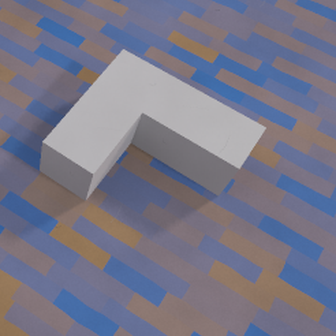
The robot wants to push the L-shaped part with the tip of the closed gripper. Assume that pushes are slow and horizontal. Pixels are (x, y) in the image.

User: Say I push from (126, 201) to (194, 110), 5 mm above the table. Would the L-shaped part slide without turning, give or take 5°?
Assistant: No
